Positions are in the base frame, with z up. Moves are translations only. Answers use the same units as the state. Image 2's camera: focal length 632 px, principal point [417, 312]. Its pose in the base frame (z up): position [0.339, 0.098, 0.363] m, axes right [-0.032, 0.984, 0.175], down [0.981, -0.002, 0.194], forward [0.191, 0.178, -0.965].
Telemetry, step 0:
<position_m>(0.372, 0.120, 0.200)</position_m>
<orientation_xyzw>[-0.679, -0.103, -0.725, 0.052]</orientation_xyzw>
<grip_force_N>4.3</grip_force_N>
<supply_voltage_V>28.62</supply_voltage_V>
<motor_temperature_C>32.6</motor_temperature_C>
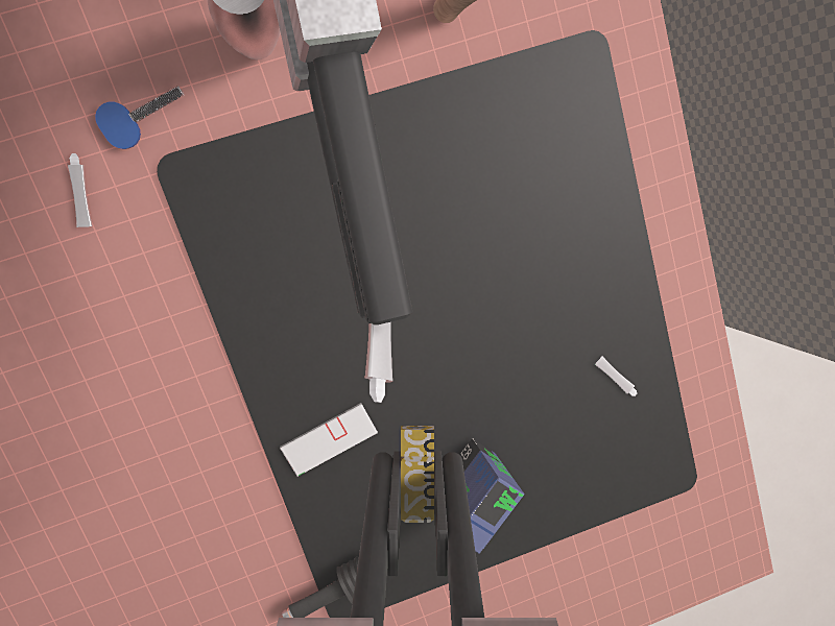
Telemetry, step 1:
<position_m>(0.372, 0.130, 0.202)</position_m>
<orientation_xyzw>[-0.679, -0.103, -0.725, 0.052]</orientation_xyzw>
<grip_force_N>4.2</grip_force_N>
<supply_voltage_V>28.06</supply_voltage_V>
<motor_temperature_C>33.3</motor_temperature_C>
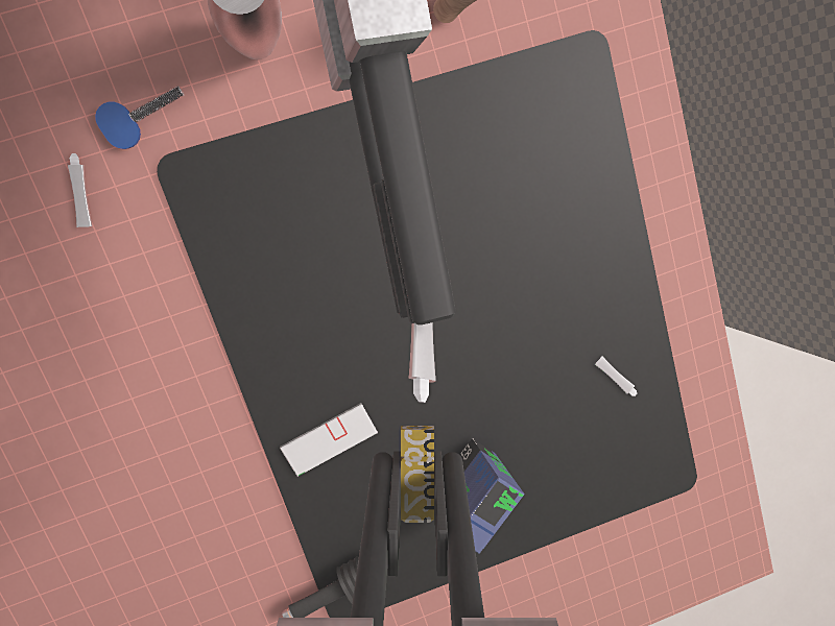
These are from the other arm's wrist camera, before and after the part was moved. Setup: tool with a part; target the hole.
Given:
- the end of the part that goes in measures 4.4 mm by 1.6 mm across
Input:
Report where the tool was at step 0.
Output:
(0.372, 0.120, 0.200)
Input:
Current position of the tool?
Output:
(0.372, 0.130, 0.202)
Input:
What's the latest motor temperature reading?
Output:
33.3 C
